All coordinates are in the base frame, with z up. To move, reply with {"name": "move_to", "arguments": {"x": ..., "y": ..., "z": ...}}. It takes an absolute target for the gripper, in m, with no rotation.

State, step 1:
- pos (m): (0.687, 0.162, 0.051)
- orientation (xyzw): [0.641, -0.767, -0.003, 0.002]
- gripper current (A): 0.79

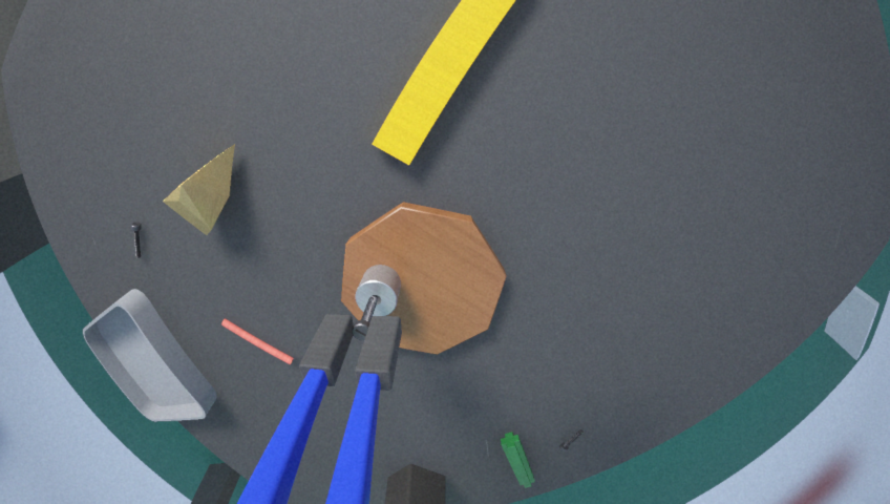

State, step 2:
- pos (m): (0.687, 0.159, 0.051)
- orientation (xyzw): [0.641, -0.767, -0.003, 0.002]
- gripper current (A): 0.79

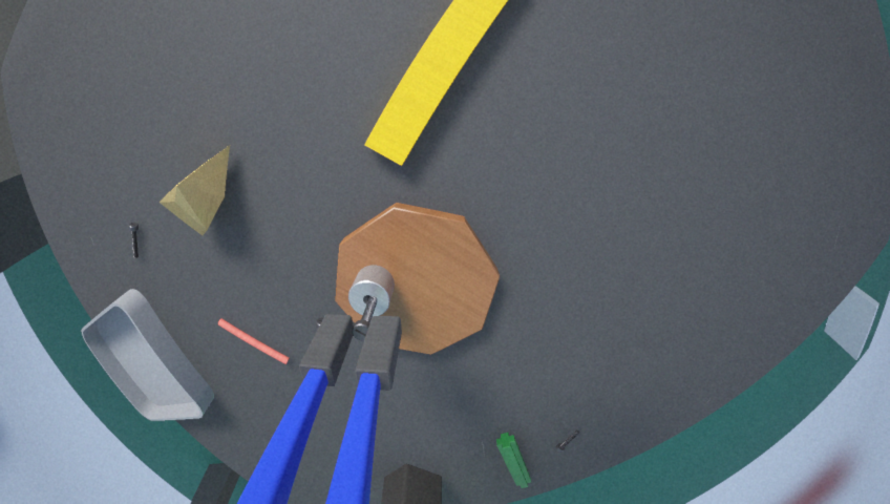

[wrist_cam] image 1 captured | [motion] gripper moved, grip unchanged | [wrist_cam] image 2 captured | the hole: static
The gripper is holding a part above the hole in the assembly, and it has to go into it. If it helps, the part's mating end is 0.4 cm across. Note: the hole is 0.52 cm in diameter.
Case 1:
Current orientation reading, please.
[0.641, -0.767, -0.003, 0.002]
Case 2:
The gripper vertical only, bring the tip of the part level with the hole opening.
{"name": "move_to", "arguments": {"x": 0.687, "y": 0.159, "z": 0.048}}
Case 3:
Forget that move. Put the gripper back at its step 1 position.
{"name": "move_to", "arguments": {"x": 0.687, "y": 0.162, "z": 0.051}}
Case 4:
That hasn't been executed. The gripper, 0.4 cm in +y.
{"name": "move_to", "arguments": {"x": 0.687, "y": 0.163, "z": 0.051}}
